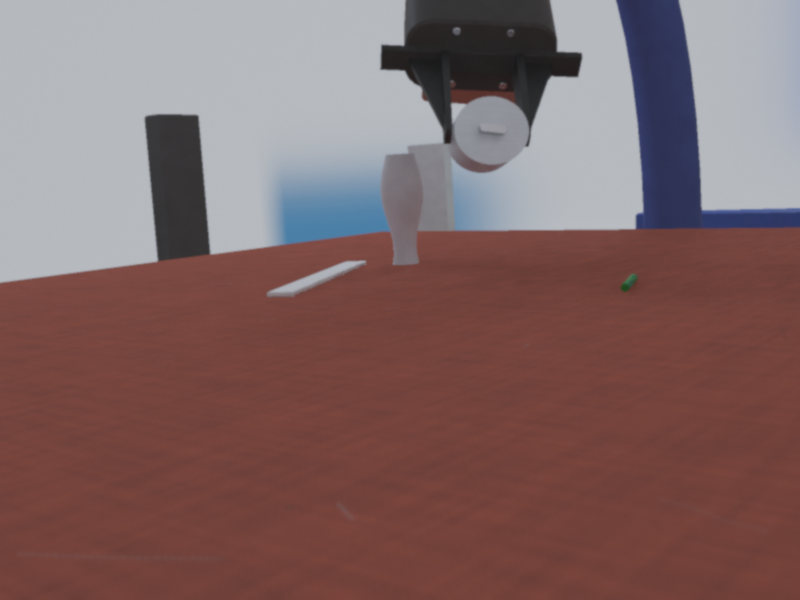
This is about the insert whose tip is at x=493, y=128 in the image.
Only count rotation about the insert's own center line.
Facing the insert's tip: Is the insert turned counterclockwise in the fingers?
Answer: No
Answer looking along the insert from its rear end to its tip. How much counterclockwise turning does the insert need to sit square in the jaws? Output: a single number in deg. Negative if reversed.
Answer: -4
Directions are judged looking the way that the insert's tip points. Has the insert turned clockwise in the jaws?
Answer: No
